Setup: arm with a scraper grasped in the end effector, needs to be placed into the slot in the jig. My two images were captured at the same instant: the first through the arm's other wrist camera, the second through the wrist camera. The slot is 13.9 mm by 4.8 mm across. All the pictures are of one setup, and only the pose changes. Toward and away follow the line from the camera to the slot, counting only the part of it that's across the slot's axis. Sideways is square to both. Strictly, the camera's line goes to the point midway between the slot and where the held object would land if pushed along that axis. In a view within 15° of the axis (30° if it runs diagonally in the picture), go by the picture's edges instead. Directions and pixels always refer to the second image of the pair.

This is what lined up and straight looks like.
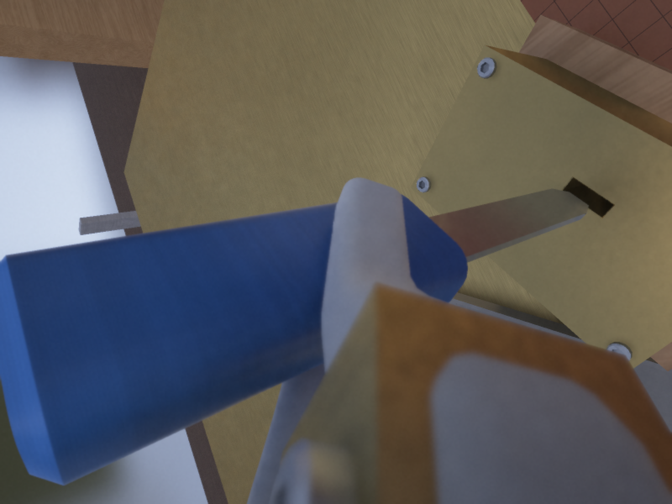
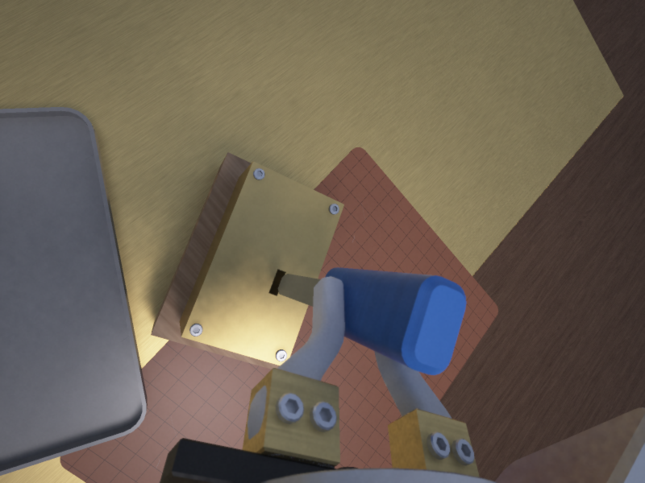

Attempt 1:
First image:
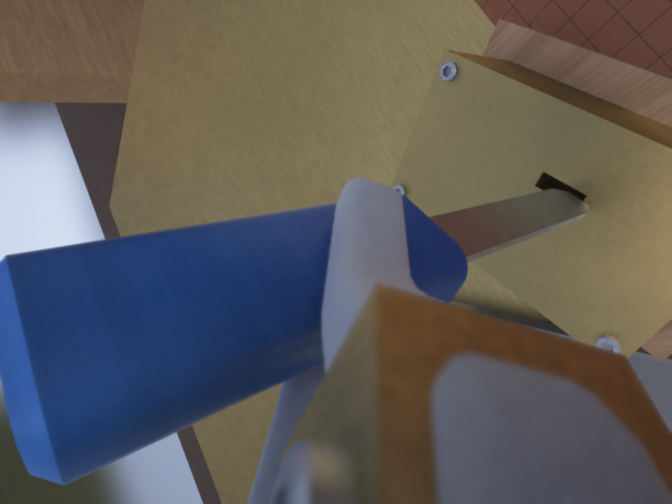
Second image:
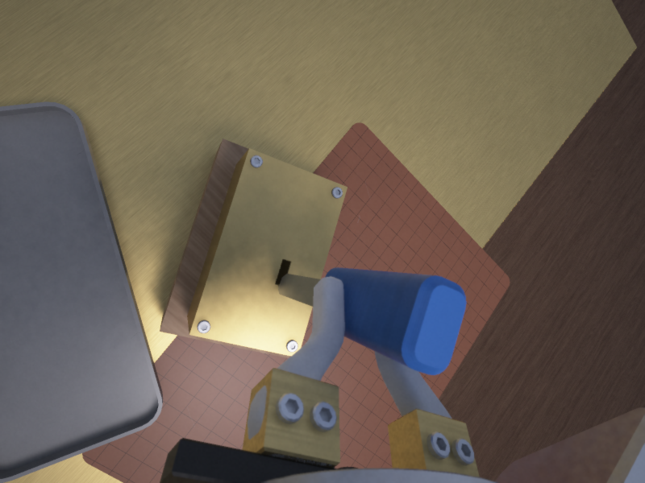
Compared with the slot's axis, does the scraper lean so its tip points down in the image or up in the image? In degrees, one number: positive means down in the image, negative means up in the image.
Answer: 2.5
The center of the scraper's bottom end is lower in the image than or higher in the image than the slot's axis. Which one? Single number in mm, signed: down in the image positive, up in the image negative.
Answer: 5.8
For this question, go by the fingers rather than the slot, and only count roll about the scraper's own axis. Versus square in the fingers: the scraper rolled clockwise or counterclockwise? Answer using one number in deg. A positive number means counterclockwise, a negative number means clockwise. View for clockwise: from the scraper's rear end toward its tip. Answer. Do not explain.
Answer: 0.0
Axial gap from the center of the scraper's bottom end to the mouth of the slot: 0.3 mm

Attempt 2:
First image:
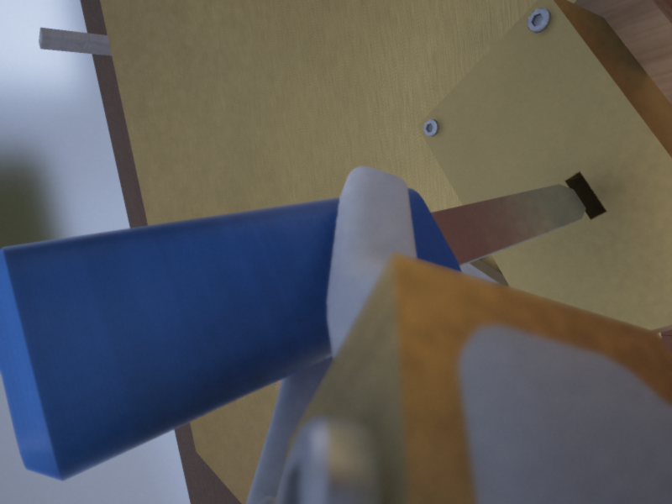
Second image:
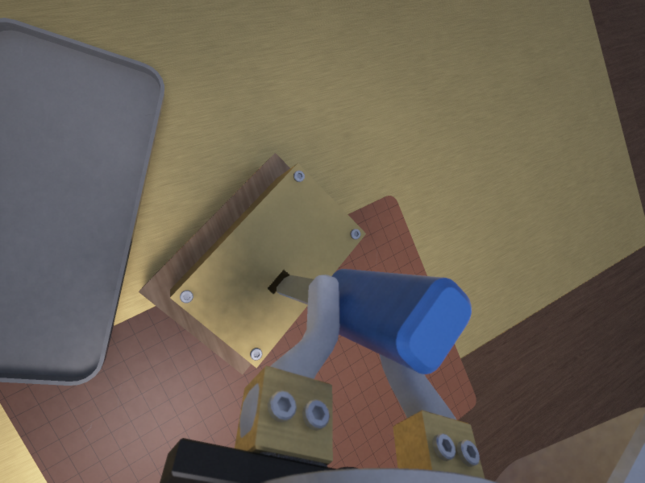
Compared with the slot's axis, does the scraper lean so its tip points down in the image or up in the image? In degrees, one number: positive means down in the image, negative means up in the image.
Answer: 0.0
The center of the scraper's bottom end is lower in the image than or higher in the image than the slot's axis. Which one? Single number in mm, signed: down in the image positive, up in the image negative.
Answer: 0.6
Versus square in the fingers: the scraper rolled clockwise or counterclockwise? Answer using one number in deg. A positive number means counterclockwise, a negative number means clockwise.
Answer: -21.0
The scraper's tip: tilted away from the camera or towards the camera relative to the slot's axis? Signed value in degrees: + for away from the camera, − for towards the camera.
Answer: 0.0
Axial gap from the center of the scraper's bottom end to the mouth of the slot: 6.1 mm

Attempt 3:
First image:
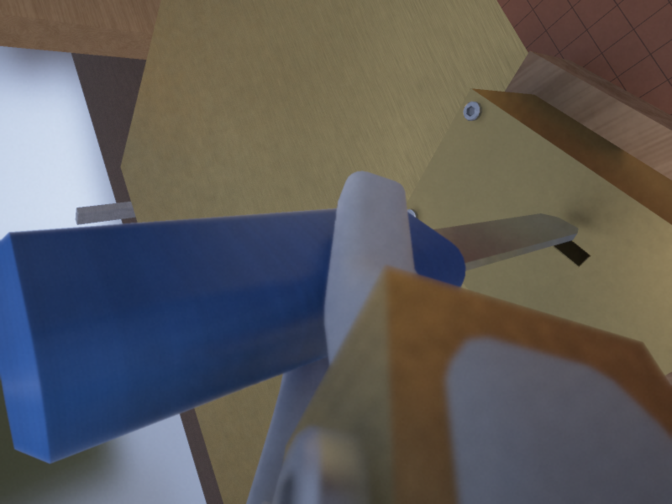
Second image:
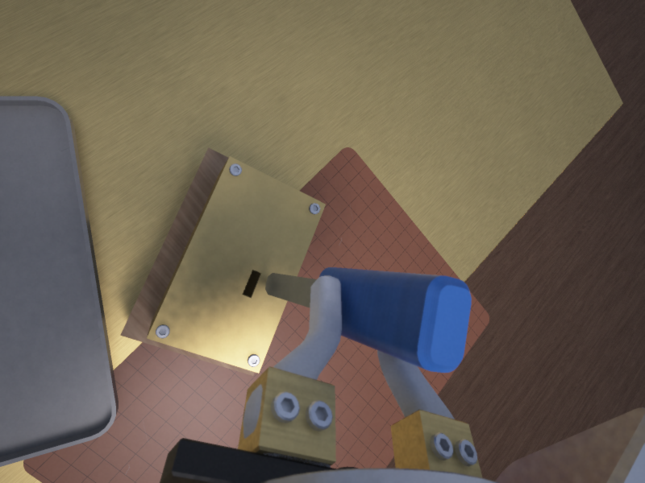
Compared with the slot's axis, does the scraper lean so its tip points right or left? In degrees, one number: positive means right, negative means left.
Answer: -4.6
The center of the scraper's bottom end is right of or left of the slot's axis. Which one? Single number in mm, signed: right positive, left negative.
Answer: 7.5
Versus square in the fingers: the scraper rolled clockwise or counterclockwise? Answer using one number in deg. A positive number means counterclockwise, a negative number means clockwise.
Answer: 8.9
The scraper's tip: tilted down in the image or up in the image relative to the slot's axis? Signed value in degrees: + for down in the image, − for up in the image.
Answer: -0.2
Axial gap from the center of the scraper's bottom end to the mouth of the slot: 3.1 mm

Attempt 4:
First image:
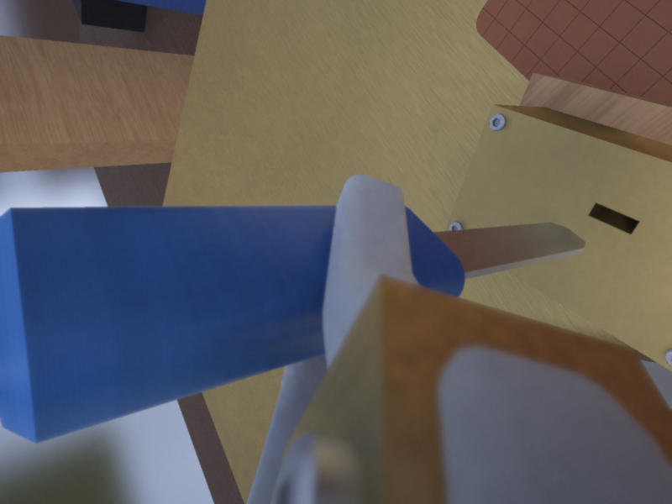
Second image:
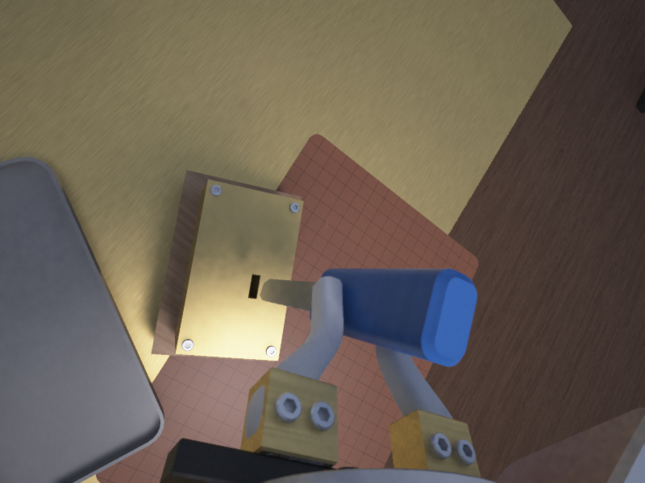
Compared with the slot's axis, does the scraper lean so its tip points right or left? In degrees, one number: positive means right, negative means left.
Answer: -6.4
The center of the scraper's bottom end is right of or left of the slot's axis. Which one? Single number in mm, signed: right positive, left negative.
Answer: -1.5
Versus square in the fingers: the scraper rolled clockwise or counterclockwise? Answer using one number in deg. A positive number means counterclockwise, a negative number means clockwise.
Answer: 0.5
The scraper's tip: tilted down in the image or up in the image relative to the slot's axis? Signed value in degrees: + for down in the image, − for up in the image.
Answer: 1.9
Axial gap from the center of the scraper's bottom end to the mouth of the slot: 28.3 mm
